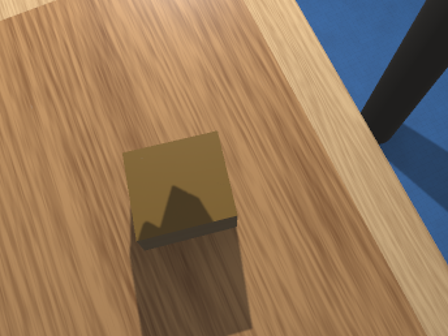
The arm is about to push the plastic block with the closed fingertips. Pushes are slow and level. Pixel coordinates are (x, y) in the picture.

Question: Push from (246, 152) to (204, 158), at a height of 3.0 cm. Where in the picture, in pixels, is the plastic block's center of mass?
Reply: (180, 190)

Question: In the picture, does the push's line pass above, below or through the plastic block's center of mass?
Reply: Above it

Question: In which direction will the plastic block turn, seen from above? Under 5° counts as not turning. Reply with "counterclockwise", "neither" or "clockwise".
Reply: counterclockwise
